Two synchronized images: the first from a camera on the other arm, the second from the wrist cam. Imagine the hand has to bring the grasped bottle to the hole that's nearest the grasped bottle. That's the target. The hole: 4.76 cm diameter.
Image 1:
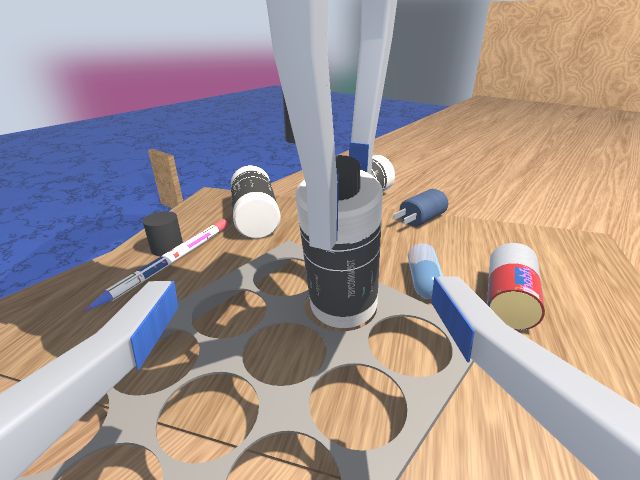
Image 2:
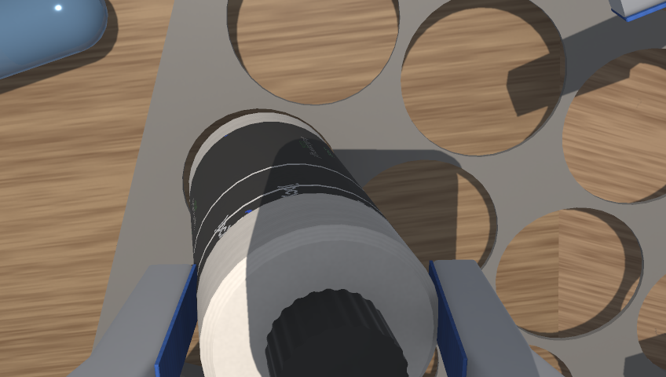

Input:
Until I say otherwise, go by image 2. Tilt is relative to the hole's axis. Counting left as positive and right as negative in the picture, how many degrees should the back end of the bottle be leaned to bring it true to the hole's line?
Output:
11°

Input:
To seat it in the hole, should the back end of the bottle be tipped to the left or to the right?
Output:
left

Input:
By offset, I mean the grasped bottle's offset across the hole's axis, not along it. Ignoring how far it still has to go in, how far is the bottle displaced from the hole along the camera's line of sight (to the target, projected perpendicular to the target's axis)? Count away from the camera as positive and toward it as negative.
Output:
-3 mm

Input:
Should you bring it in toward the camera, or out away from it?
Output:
Out away from it

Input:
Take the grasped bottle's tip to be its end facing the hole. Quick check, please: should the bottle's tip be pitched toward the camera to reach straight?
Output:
Yes

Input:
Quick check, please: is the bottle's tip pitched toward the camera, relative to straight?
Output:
No

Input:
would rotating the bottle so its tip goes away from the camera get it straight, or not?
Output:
no
